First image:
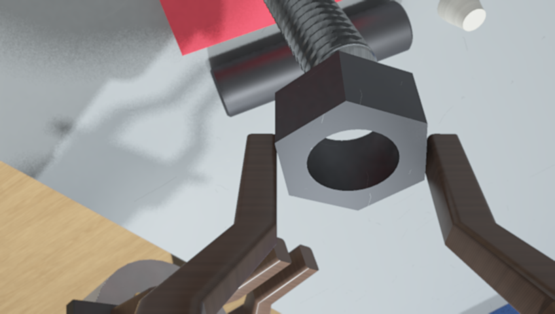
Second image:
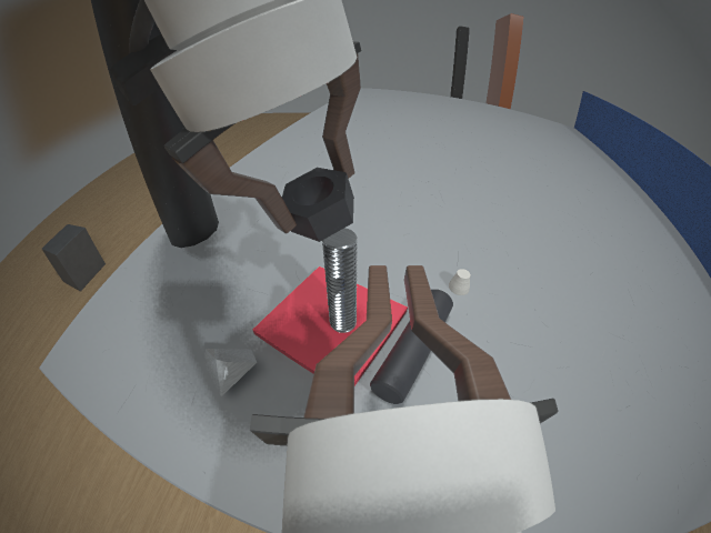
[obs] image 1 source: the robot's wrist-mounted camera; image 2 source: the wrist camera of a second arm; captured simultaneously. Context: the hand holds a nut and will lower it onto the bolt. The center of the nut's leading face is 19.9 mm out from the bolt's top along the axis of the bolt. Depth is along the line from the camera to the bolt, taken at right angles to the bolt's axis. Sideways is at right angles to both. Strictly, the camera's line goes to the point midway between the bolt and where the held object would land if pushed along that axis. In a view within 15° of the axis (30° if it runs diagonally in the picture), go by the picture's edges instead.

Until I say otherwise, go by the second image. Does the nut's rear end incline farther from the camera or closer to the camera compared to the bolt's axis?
closer
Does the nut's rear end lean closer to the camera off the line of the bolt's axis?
yes
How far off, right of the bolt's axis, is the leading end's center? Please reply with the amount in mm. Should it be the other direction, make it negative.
-10
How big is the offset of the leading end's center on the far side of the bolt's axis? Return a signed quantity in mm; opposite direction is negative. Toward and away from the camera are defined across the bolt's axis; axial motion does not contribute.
-3
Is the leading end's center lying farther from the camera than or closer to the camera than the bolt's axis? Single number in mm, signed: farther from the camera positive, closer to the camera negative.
-3
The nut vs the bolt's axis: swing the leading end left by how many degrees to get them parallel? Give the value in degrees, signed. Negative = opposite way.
13.7
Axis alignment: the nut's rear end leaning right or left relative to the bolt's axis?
left
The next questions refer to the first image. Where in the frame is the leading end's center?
x=345, y=111
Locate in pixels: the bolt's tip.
x=345, y=75
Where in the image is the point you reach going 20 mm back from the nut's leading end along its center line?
x=352, y=161
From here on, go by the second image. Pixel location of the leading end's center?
x=323, y=214
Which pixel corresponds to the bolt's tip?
x=339, y=236
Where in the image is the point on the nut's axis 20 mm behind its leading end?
x=312, y=190
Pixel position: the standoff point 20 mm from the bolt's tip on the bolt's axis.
x=338, y=211
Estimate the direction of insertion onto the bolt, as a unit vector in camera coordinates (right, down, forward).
[0.01, 0.72, 0.70]
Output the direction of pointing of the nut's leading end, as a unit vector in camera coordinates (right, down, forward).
[0.23, 0.53, 0.82]
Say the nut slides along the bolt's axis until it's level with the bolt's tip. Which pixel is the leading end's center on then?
x=325, y=240
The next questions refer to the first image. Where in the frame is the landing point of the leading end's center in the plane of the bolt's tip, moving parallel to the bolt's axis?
x=321, y=70
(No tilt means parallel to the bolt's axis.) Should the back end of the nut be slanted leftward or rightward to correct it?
It should be slanted rightward.
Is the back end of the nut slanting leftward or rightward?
It slants leftward.
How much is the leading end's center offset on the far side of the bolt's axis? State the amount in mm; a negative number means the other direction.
-8
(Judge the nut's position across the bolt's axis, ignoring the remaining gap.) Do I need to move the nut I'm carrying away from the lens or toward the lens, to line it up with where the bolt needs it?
I need to move it away from the lens.
